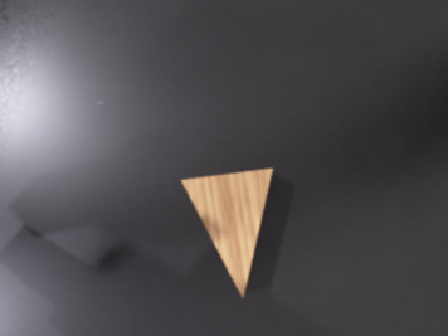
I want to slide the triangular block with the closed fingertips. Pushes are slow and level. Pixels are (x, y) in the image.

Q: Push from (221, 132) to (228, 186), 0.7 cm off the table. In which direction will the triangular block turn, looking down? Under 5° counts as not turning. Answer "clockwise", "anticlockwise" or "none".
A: none
